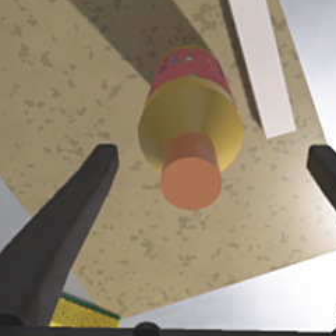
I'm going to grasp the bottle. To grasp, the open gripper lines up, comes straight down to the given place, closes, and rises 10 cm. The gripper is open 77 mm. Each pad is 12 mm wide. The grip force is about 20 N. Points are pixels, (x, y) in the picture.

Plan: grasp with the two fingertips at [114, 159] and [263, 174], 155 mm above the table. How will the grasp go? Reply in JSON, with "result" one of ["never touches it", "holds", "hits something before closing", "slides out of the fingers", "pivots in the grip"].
{"result": "holds"}
